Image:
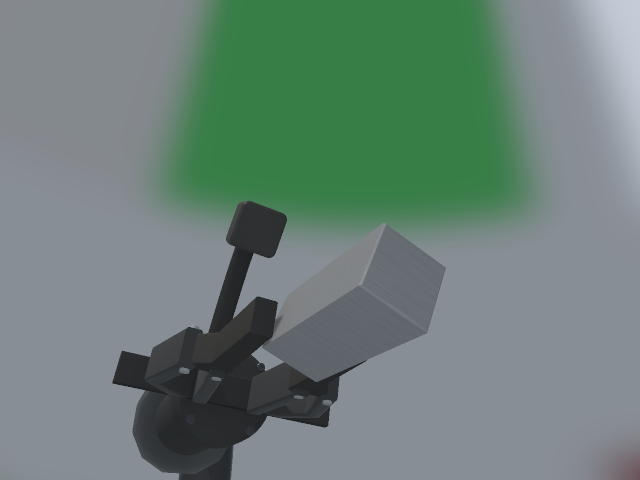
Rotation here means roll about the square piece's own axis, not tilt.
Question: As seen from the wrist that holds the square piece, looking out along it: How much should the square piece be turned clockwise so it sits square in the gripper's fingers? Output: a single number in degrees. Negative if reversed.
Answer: 17
